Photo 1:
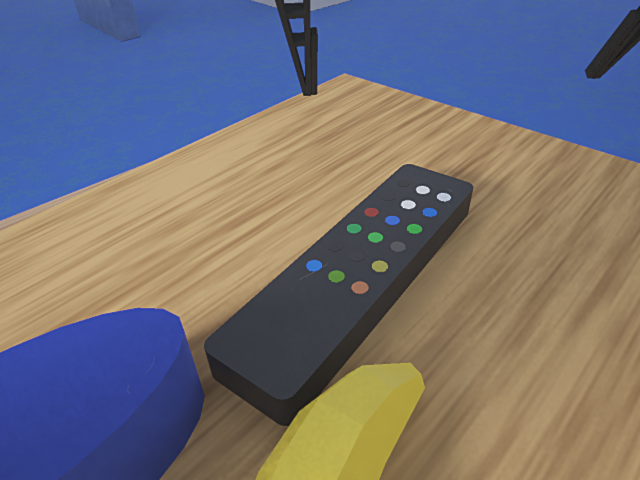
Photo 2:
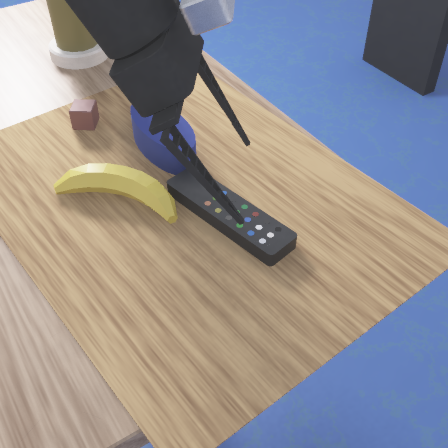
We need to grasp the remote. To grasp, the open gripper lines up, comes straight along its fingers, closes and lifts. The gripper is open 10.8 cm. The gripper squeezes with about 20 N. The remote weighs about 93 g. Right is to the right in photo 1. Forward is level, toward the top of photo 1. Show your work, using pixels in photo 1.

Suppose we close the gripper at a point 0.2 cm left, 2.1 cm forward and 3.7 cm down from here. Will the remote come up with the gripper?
Open fingertips: (316, 148) and (539, 134)
Their height above the table: 4.9 cm
Way in: clear.
Between the pads: nothing. They close 3.6 cm short of it.
Answer: No
